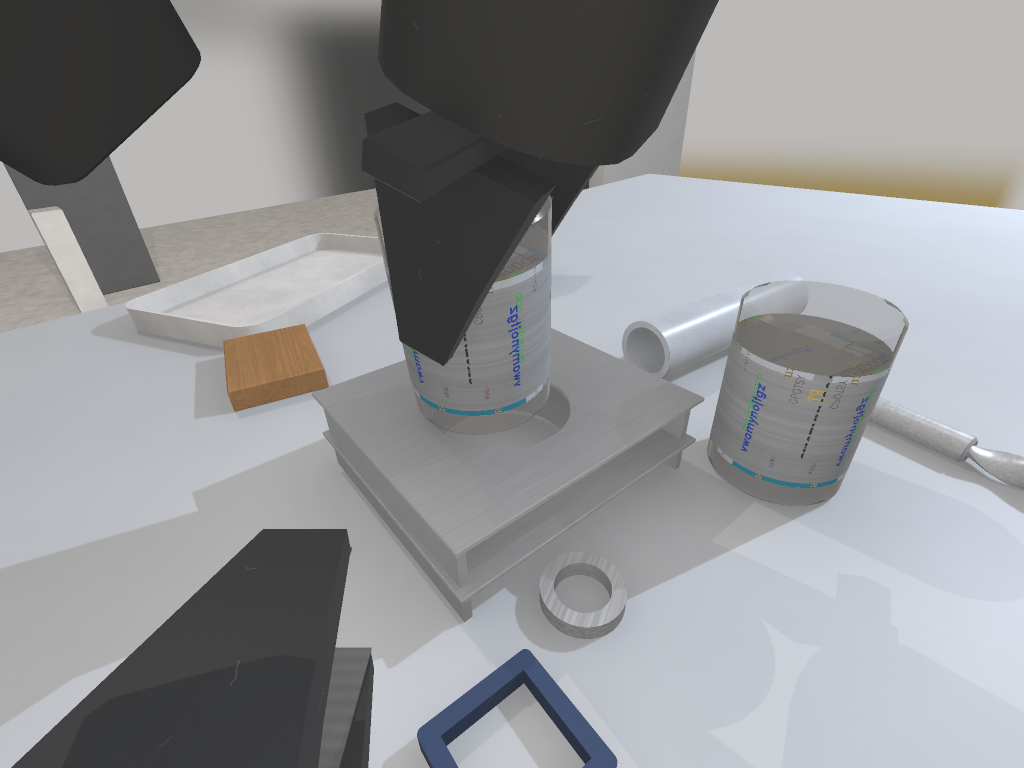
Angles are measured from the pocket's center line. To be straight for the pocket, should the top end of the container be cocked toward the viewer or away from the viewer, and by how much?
Away from the viewer, 9°

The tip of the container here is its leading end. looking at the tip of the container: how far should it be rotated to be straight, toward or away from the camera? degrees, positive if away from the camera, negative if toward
-9°

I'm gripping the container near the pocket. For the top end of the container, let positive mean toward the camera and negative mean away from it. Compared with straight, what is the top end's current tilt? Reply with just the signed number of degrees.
9

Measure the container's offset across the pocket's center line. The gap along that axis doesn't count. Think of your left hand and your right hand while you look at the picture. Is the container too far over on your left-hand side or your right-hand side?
It's too far over on the left-hand side.

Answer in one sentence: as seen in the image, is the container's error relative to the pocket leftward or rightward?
Its error is leftward.

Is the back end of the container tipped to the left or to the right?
left

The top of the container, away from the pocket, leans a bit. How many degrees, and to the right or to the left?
2° to the left

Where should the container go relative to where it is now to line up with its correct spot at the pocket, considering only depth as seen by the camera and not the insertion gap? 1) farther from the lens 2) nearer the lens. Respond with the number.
2
